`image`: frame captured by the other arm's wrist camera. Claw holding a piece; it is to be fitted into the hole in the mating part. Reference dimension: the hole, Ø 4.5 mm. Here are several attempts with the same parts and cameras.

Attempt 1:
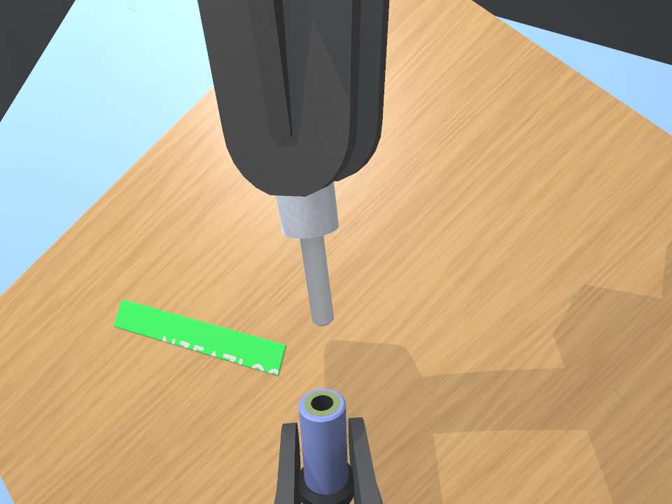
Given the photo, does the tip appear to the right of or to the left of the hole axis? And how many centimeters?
right, 0.1 cm

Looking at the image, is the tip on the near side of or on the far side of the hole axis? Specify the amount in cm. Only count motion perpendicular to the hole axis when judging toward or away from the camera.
near side, 0.1 cm

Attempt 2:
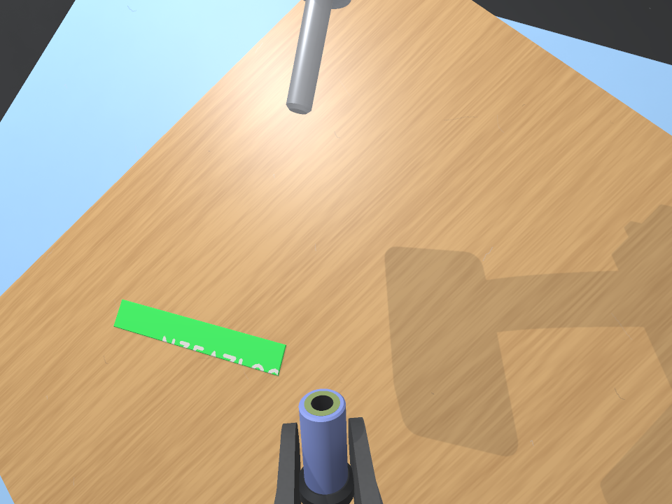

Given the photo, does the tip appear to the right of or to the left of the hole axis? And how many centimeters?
left, 0.1 cm

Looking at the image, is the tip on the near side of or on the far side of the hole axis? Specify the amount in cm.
far side, 0.1 cm

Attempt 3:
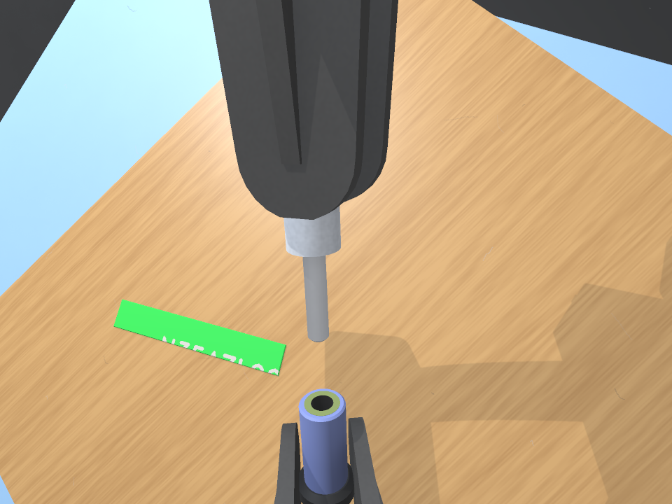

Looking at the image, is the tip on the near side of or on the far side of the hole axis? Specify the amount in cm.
0.0 cm

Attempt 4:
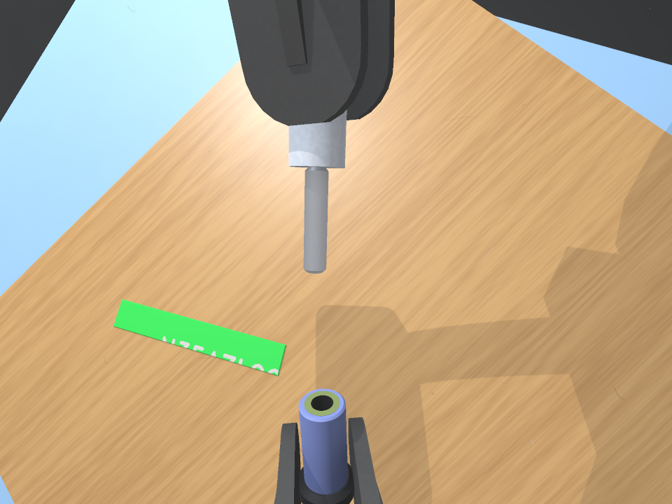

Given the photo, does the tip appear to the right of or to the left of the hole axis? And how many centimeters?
0.0 cm

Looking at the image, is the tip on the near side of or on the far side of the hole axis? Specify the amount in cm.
0.0 cm

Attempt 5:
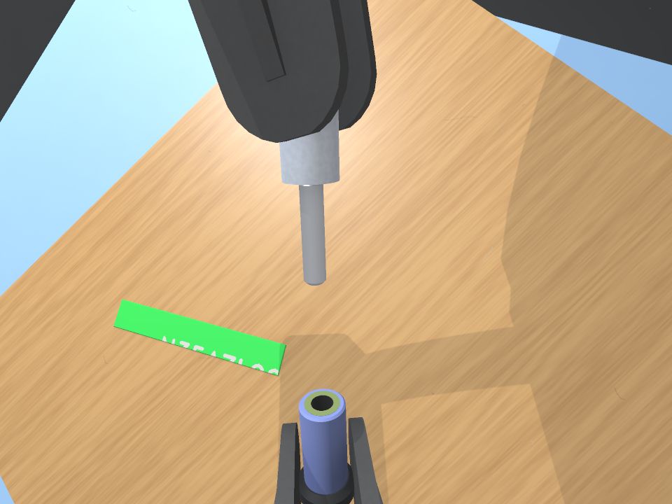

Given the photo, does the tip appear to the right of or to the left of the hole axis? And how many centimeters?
0.0 cm

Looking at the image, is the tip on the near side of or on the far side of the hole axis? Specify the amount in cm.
0.0 cm

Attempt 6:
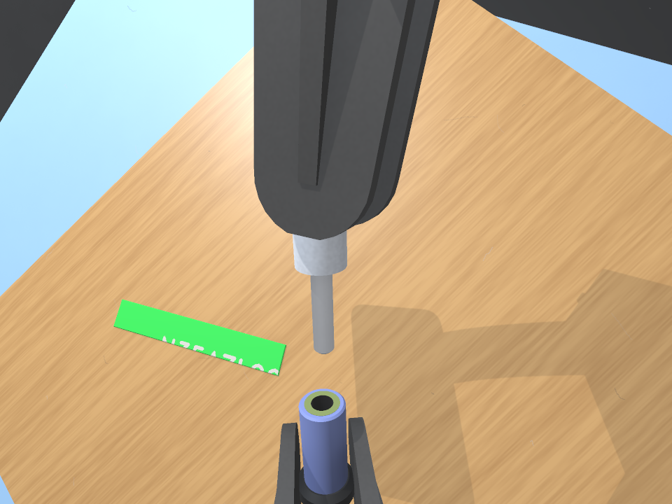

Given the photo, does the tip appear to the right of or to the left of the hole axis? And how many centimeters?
right, 0.1 cm

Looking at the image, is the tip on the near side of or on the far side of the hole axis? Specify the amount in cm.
far side, 0.2 cm

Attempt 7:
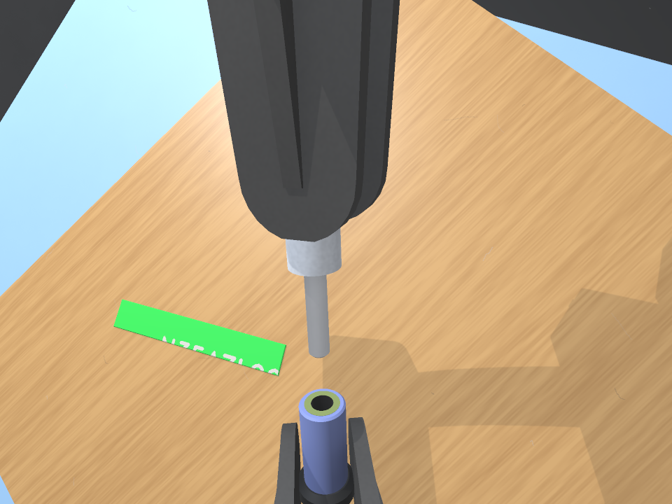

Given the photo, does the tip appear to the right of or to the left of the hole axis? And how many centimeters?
0.0 cm

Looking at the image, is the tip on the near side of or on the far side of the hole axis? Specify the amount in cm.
0.0 cm

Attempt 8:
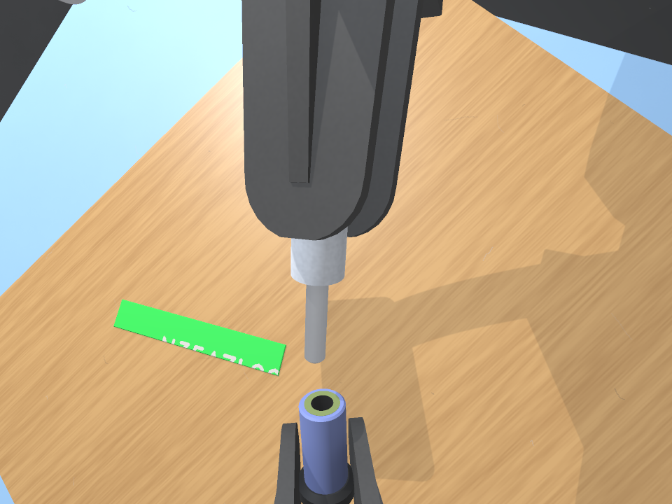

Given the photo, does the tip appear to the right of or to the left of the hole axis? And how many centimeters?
left, 0.1 cm

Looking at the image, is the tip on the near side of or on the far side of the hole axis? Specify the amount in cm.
0.0 cm
